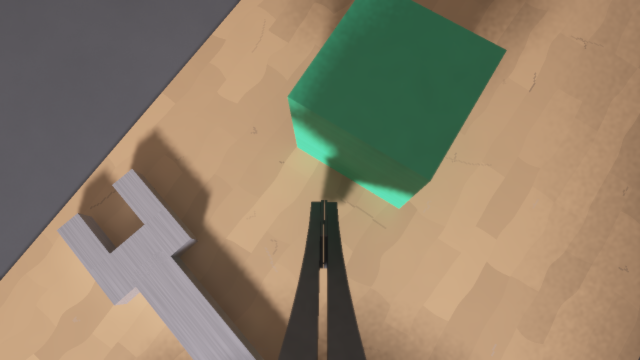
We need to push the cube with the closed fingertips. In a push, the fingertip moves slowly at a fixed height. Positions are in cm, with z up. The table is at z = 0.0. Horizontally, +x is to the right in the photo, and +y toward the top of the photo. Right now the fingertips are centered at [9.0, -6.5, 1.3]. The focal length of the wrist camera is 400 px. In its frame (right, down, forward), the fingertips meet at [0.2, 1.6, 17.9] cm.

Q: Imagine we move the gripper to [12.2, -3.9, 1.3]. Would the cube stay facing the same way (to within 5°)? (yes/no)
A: no

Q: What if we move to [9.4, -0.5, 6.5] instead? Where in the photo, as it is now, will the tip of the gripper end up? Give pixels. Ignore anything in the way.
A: [334, 27]

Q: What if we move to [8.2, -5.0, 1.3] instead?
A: [307, 183]

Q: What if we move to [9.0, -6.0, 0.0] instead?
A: [324, 208]
